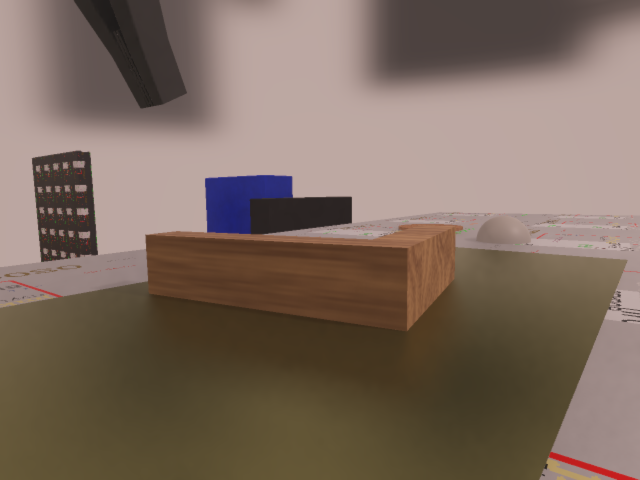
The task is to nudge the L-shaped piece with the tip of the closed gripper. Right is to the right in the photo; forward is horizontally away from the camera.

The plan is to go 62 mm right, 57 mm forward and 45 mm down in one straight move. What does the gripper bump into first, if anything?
Nothing
